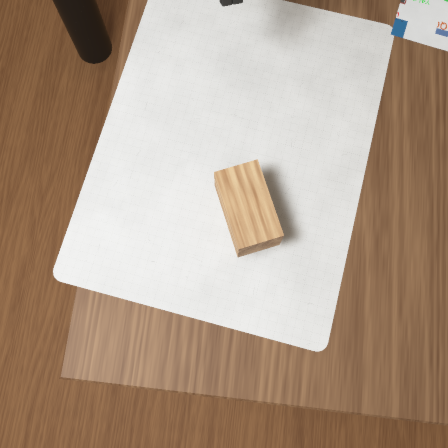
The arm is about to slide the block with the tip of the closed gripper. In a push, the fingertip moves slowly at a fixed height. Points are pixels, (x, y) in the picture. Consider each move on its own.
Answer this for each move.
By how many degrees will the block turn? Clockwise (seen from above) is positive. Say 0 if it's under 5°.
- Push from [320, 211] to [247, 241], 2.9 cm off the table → 44
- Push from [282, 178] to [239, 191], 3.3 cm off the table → -35
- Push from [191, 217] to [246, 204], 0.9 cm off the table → 39
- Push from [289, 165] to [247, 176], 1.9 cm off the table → -20
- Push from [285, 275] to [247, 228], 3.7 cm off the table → 9
